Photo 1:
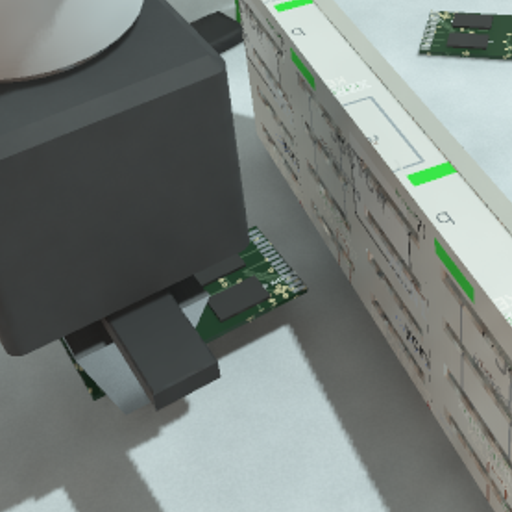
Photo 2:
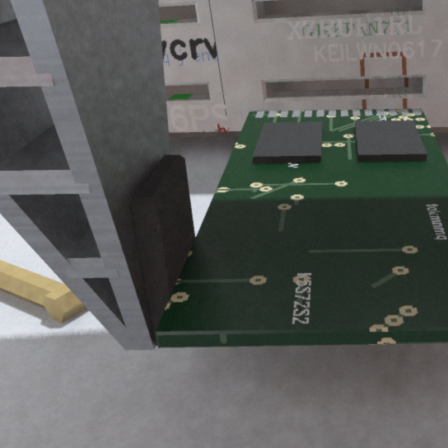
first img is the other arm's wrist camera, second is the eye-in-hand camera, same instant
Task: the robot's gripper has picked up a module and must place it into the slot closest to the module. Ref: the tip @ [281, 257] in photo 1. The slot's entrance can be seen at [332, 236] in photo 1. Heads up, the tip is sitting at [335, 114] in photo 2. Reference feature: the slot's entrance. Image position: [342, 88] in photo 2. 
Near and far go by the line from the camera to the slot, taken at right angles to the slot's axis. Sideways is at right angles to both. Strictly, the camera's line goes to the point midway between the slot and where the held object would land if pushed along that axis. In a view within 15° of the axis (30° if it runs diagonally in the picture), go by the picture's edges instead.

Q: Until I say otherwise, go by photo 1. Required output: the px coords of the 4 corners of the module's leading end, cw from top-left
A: [256, 225], [308, 287], [308, 291], [256, 229]
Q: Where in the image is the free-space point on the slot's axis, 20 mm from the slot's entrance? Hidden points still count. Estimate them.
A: [266, 258]
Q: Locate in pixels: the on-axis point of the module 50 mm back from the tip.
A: [114, 339]
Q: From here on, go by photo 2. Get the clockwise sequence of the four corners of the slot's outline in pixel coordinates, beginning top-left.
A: [264, 83], [422, 77], [422, 94], [266, 98]
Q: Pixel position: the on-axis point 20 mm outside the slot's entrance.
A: [325, 119]
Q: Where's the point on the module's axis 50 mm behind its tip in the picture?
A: [338, 262]
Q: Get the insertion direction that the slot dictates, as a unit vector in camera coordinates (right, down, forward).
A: [0.15, -0.45, 0.88]
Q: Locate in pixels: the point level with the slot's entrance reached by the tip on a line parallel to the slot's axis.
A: [348, 90]
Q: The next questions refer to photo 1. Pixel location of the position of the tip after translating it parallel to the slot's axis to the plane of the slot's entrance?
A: [333, 239]
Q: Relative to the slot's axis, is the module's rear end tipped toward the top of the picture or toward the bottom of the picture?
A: Down
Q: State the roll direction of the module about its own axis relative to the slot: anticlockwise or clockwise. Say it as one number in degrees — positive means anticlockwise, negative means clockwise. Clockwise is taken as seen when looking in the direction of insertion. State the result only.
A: -3
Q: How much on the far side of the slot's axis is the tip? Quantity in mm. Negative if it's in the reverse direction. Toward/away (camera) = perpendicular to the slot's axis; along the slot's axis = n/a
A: -0.5
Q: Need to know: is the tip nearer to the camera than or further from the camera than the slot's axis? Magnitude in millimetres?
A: Nearer, 0.5 mm
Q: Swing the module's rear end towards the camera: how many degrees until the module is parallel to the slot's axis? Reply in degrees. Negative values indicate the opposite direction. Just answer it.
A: -6
